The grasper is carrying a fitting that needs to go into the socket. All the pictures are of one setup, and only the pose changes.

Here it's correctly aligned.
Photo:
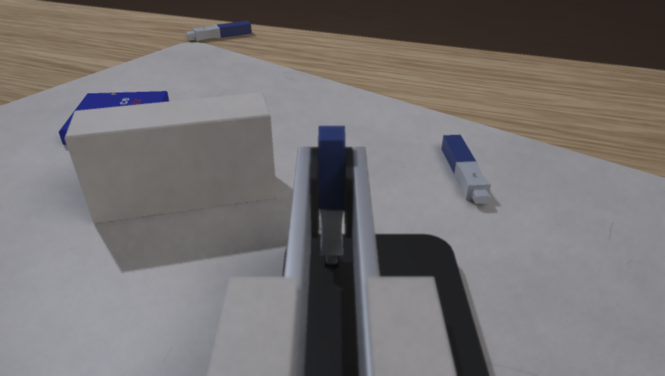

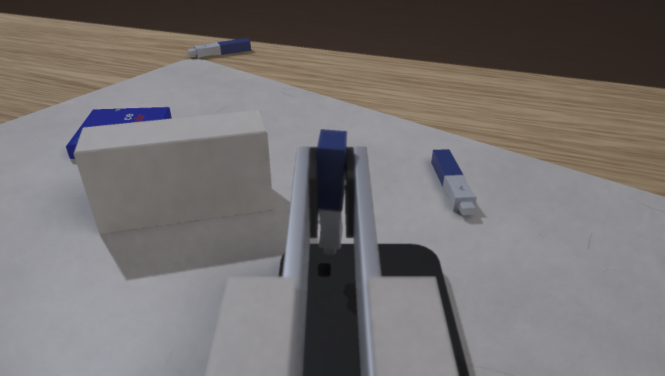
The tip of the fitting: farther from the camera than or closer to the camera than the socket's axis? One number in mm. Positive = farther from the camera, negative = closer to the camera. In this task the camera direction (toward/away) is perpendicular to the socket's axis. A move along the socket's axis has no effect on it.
-1.6
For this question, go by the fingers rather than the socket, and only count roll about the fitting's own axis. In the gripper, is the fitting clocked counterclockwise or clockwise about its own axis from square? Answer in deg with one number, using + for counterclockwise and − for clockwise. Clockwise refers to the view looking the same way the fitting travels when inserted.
-6
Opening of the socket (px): (324, 269)

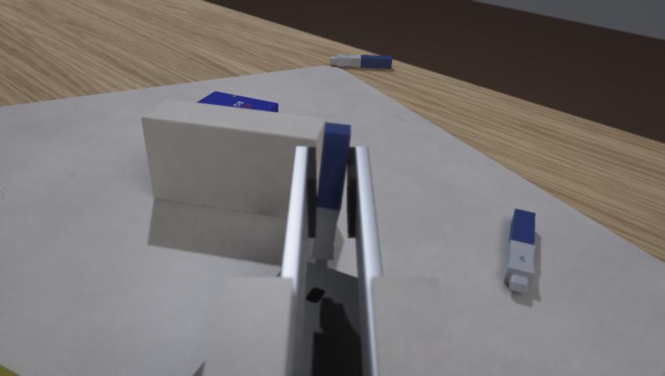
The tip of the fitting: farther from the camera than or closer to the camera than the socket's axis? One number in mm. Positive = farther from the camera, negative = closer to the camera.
4.5
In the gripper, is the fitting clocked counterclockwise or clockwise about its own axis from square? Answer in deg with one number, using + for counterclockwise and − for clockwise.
-2
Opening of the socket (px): (315, 295)

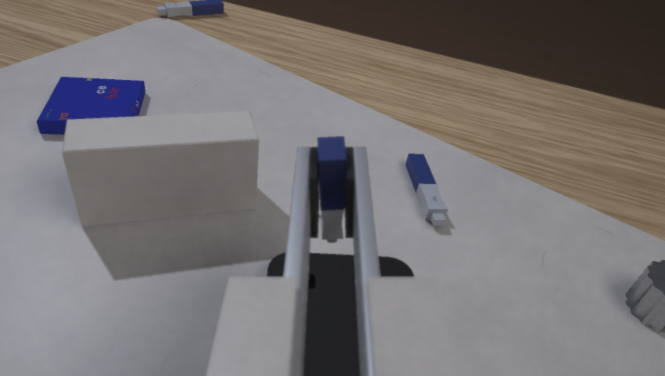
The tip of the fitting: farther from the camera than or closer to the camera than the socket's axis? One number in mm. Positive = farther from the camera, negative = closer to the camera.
1.0
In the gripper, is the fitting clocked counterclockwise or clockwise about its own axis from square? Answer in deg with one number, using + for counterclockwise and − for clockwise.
3
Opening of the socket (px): (309, 281)

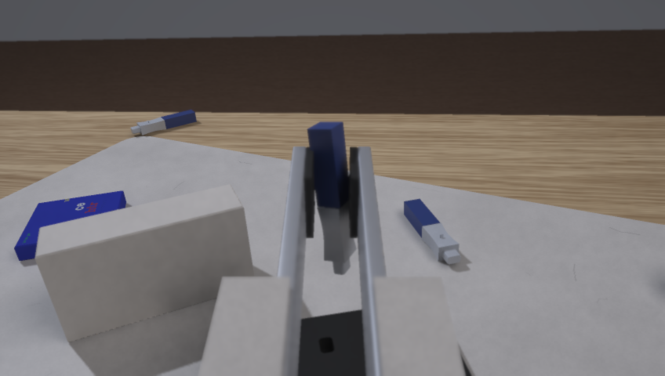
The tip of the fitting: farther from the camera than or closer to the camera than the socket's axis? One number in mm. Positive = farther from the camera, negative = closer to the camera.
4.8
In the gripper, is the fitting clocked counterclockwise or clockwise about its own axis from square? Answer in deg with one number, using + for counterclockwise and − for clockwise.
-25
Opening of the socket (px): (326, 344)

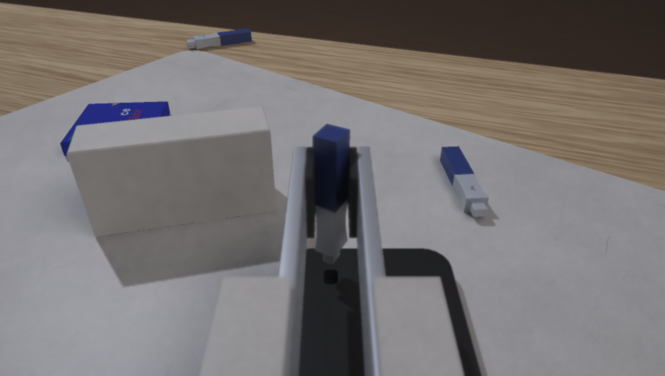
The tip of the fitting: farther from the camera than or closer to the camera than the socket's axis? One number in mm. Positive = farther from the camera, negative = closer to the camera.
1.6
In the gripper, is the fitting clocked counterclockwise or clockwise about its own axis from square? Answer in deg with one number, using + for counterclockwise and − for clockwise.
-28
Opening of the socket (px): (330, 276)

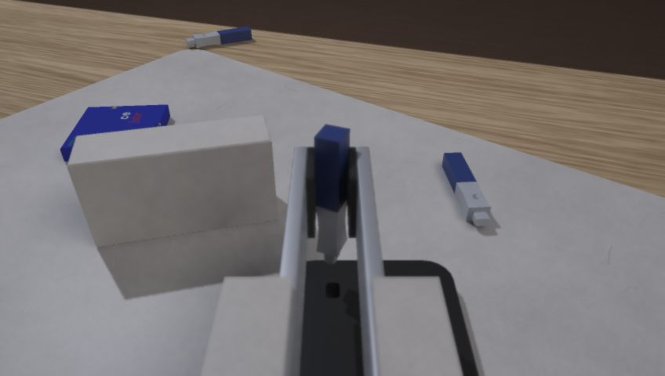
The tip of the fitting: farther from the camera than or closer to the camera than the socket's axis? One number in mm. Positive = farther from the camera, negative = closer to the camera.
5.0
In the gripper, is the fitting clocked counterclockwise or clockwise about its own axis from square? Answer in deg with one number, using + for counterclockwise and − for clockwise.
-22
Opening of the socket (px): (332, 290)
